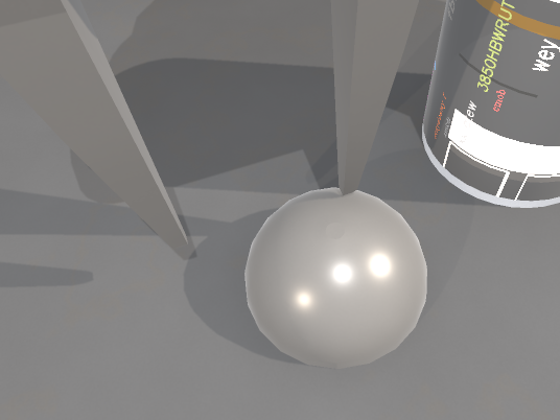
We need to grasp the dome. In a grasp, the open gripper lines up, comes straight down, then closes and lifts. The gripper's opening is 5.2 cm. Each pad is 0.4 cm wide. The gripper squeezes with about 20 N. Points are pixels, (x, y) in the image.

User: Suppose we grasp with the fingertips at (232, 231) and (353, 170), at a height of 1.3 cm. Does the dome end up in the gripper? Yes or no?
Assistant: No
